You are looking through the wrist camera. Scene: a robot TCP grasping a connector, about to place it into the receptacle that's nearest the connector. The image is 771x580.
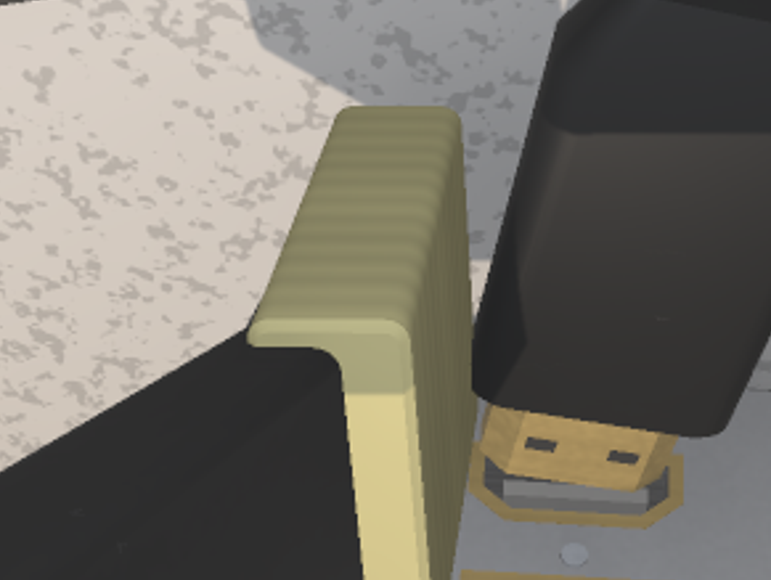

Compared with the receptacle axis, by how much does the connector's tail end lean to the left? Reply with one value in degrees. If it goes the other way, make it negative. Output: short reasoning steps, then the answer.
Tip at x=570, y=460
30 mm back along its center line: x=676, y=179
If it were straight, that would be at x=604, y=180
The difference has a component of 70.7 px to the right
At about 16.1 px/mm, that's 70.7 / 16.1 = 4.4 mm
Its tail end leans asin(4.4 / 30) = 8° that way, so its tip points to the left
So: -8
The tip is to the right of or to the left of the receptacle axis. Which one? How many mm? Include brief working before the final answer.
Tip at x=570, y=460, receptacle at x=576, y=485
Gap along the axis ≈ 3.0 mm
Pushed straight in, it lands at x=567, y=483
Its miss has a component of 9.3 px to the left
Scale that way ≈ 12.97 px/mm
Offset = 9.3 / 12.97 = 0.7 mm
So: 0.7 mm left
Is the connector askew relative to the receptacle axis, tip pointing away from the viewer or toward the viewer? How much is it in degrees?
2° toward
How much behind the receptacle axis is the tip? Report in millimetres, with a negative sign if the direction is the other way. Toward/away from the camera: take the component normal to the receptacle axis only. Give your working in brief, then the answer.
Tip at x=570, y=460, receptacle at x=576, y=485
Gap along the axis ≈ 3.0 mm
Pushed straight in, it lands at x=567, y=483
Its miss has a component of 1.6 px away from the viewer
Scale that way ≈ 10.74 px/mm
Offset = 1.6 / 10.74 = 0.1 mm
So: 0.1
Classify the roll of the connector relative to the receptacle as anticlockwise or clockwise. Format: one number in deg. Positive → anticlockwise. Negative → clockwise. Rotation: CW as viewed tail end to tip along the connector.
0
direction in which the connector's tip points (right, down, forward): [-0.24, 0.65, 0.72]
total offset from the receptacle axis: 0.7 mm
